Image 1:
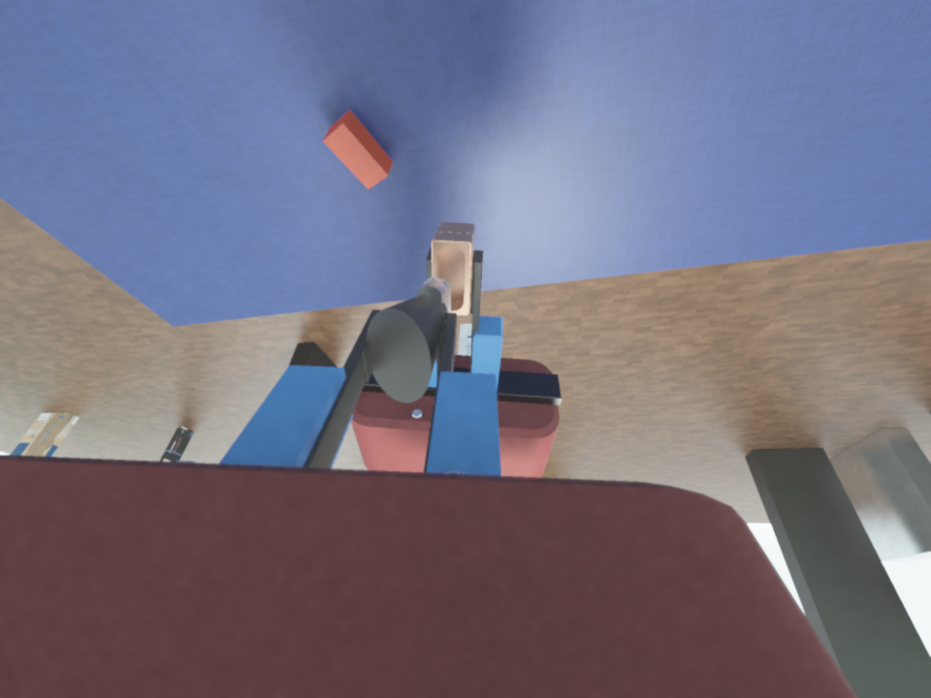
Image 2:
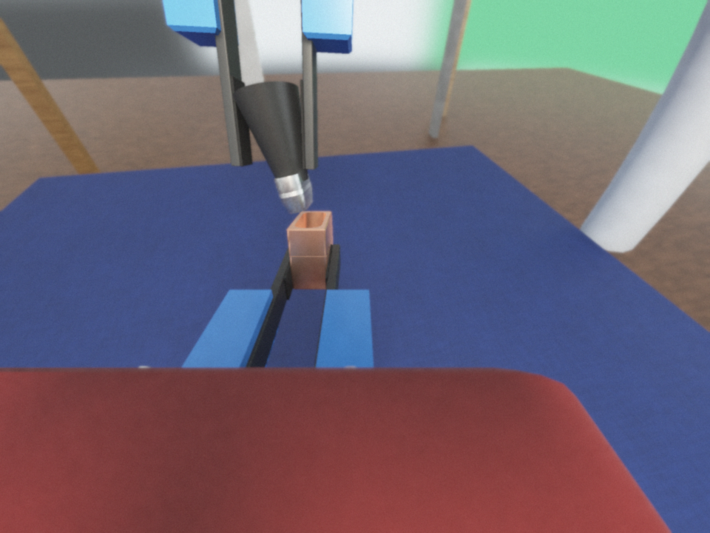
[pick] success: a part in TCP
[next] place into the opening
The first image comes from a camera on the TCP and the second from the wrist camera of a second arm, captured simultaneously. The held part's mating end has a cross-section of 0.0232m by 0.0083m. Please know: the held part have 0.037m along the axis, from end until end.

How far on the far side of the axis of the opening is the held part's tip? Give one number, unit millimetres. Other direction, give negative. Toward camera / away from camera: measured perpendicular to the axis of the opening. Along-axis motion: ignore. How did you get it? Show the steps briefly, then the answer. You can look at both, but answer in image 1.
Image 1: tip at (442, 302), opening at (450, 280)
Image 2: tip at (301, 207), opening at (311, 219)
Let g be the gap along the axis, d the offset away from image 1's camera, and s the offset to the right in image 1
s ≈ -0.9 mm
In image 1 it looks 8.4 mm out along the axis: 0.41 g + 0.91 d + 0.01 s = 8.4
In image 2 it looks 4.6 mm out along the axis: 0.97 g - 0.22 d - 0.1 s = 4.6
Solving: g = 6.1 mm, d = 6.5 mm
Final answer: 6.5
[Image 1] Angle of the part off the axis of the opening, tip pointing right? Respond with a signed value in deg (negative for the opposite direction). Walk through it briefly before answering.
Tip at (442, 302)
30 mm back along its center line: (408, 346)
If it were straight, that would be at (429, 348)
The difference has a component of 20.9 px left
At about 3.42 px/mm, that's 20.9 / 3.42 = 6.1 mm
Its tail end leans asin(6.1 / 30) = 12° that way, so its tip points right
Final answer: 12
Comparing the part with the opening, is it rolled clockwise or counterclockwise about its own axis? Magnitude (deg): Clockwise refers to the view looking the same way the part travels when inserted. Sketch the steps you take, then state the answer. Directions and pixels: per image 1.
Across its tip, its midline runs from (433, 301) to (450, 304)
Matched to the opening, that would run from (433, 301) to (450, 304)
So it's rolled about 0°
Final answer: 0°
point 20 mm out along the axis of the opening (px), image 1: (444, 305)
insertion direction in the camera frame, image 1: [0.07, -0.55, 0.83]
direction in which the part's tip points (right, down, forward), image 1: [0.28, -0.53, 0.80]
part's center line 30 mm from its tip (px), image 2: (275, 118)
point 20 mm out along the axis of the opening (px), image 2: (308, 166)
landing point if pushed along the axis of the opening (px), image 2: (302, 223)
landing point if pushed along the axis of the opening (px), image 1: (444, 295)
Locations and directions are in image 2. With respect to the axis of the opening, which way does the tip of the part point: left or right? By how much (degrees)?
right, 12°
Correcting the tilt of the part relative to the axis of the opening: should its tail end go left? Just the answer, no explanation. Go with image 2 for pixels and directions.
no
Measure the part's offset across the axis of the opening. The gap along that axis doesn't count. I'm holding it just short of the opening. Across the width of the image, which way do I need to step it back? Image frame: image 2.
To the right.
